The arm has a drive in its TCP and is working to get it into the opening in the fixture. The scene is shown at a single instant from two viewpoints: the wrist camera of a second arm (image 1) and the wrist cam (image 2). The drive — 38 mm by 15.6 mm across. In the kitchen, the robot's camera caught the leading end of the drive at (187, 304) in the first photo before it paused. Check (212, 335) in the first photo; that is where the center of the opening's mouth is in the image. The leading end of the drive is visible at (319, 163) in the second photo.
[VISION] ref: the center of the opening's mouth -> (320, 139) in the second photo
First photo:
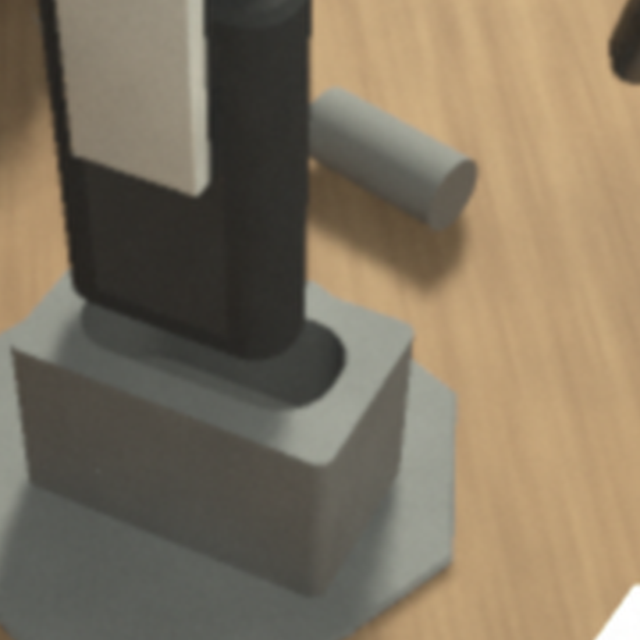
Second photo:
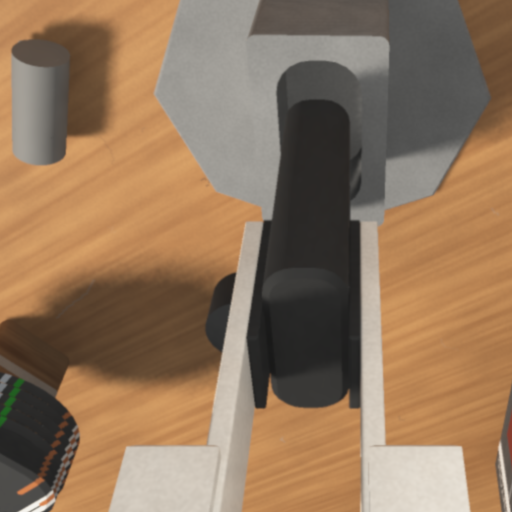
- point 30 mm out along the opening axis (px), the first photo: (209, 186)
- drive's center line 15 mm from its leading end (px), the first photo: (183, 232)
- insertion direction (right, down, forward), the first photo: [0.01, 0.65, 0.76]
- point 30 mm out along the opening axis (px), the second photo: (312, 210)
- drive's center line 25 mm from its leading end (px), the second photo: (315, 225)
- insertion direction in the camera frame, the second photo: [0.03, -0.63, 0.78]
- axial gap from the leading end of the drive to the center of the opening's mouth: 4.7 mm
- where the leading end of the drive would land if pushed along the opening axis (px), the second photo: (320, 153)
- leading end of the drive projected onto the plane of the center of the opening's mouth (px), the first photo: (188, 325)
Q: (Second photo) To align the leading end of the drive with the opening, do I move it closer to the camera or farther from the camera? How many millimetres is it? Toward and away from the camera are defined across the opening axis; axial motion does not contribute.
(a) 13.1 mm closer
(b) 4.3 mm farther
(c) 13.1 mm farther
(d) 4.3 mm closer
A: d
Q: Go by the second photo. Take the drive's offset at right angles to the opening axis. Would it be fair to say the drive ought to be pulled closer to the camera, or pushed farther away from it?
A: pulled
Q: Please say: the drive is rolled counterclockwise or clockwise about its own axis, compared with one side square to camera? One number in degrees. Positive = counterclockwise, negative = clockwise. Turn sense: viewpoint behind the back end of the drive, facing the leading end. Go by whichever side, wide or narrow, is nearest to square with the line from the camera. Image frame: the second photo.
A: +5
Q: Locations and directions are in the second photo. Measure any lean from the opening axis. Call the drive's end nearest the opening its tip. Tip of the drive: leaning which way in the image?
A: Left
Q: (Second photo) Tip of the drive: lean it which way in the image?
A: Right
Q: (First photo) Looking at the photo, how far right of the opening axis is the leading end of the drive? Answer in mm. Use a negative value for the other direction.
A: -3.7
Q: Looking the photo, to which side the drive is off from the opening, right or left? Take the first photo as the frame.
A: Left
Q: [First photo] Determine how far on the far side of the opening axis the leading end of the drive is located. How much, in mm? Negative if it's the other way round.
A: +2.3
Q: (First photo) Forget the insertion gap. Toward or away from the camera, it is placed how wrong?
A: Too far away from the camera
